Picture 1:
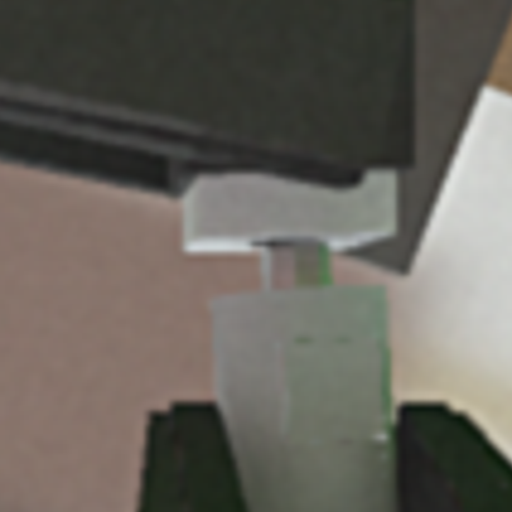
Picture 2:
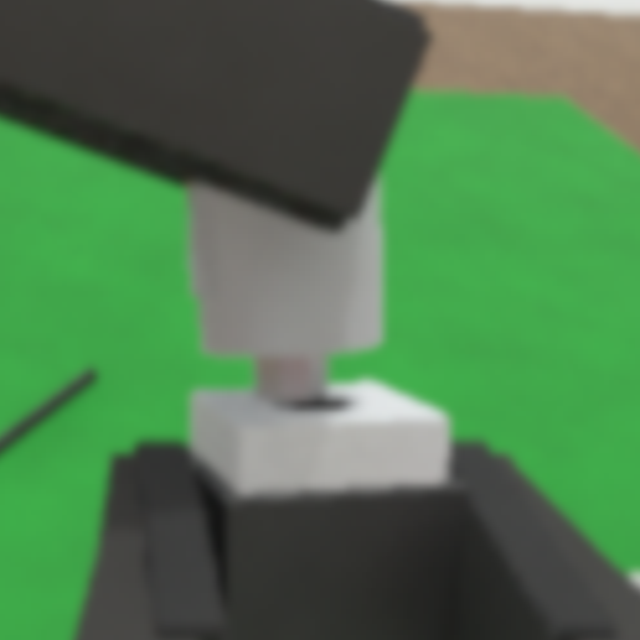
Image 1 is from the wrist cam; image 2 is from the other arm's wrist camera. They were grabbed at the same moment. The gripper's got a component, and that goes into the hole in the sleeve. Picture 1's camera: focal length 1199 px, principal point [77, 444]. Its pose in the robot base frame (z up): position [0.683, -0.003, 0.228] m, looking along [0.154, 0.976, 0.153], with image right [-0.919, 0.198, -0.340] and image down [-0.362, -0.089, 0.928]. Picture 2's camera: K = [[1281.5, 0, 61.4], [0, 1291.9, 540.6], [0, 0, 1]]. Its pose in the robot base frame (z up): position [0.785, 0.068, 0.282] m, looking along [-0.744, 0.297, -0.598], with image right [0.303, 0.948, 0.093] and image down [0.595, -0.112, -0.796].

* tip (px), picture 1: [295, 245]
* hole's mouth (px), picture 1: [282, 242]
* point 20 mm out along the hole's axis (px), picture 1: [284, 426]
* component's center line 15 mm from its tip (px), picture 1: [302, 385]
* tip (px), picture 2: [290, 397]
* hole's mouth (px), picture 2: [312, 403]
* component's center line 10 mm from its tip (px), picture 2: [288, 293]
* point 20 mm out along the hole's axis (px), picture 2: [318, 190]
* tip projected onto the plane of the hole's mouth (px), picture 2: [290, 402]
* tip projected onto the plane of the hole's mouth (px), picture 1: [295, 240]
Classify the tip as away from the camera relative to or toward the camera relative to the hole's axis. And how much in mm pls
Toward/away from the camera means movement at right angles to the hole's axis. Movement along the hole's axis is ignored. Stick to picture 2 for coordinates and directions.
away, 0.5 mm
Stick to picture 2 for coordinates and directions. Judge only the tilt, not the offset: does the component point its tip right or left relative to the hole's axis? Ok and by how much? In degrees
right, 3°
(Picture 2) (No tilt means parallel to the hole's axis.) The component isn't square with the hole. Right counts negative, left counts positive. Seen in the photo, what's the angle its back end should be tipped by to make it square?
-3°
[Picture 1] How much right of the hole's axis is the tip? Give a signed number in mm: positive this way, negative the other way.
1.4
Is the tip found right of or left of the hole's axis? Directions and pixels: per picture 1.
right
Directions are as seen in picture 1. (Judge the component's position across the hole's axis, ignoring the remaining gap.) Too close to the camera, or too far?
Too close.
